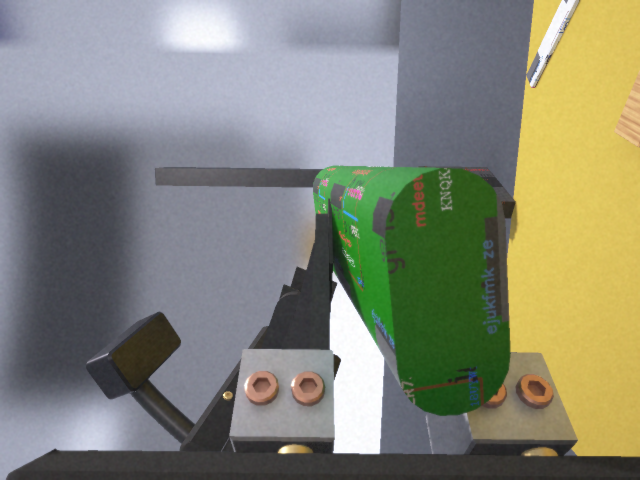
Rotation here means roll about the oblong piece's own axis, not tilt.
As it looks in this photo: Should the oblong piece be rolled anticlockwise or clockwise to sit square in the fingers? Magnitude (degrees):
8 degrees clockwise
